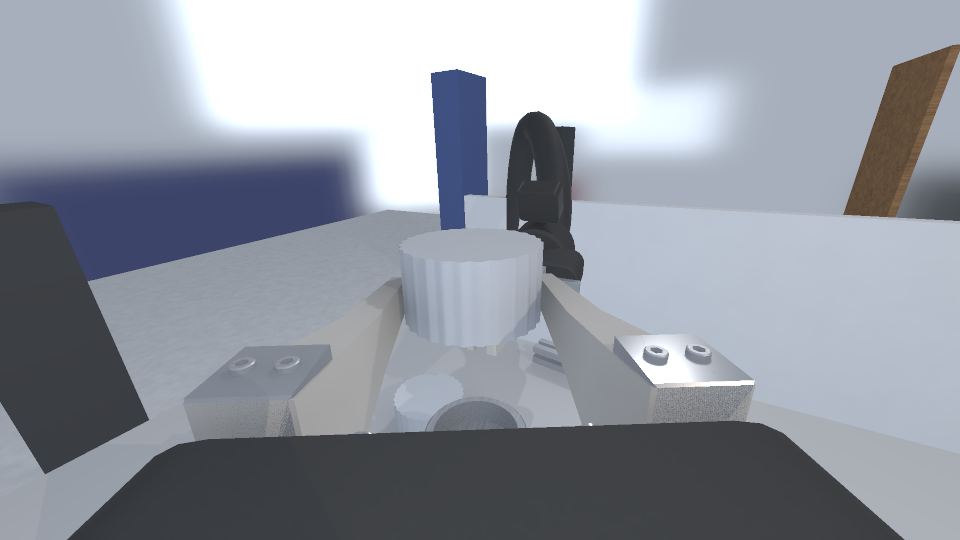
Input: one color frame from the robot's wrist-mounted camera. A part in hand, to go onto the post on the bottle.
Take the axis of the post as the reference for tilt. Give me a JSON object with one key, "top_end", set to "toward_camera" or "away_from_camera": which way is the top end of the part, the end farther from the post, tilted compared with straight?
{"top_end": "away_from_camera"}
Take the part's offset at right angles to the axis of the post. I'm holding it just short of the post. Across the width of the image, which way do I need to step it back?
To the left.
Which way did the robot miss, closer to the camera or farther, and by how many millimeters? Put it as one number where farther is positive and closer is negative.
-2.9 mm
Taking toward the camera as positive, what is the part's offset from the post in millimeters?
2.9 mm
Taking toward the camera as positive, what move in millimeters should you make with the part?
-2.9 mm
